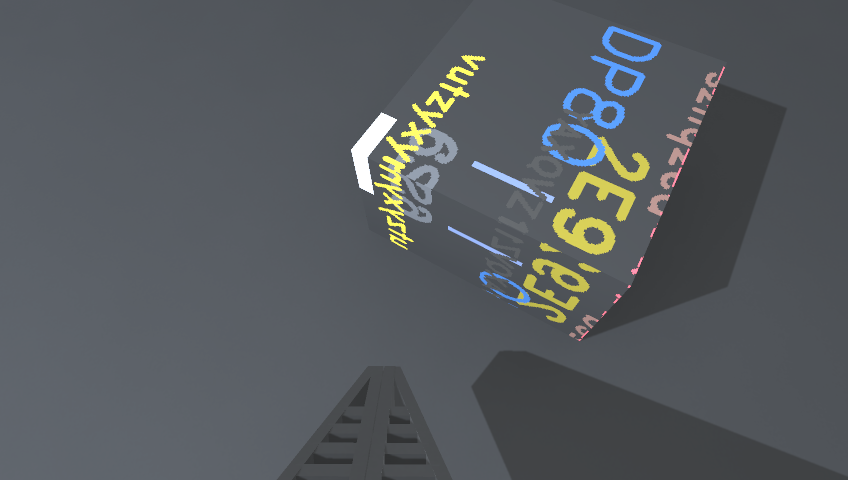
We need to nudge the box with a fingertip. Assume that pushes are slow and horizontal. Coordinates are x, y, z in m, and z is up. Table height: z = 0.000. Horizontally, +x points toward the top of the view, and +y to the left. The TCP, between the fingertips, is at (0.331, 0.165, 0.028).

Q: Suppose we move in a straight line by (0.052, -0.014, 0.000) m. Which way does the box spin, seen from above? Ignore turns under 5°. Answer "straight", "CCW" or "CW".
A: CW

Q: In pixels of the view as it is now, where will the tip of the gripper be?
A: (446, 187)

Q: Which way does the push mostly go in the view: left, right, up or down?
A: up

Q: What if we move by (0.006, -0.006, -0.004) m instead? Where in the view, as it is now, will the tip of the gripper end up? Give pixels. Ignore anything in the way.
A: (411, 362)

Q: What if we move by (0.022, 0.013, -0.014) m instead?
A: (344, 311)

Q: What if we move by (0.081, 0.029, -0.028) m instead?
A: (317, 163)
